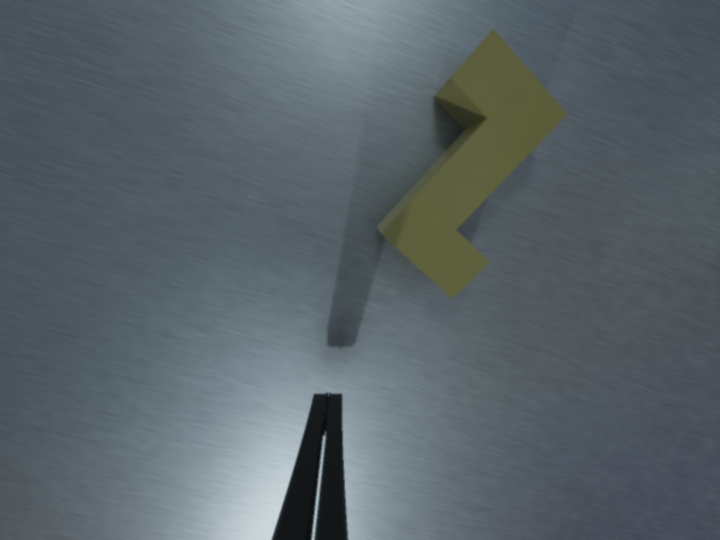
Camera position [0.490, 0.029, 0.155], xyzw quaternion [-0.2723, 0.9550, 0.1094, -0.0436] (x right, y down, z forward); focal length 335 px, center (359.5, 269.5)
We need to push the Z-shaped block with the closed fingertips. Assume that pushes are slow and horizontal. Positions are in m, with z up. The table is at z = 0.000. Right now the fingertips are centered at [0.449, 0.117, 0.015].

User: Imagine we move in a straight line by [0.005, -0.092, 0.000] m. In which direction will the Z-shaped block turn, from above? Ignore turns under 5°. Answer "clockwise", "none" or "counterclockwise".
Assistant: none

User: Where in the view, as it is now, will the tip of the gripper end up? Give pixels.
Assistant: [430, 229]

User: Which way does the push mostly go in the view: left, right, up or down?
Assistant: up

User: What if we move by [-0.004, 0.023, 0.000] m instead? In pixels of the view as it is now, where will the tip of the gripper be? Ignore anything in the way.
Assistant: [311, 439]

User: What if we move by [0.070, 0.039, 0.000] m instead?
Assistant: [155, 394]
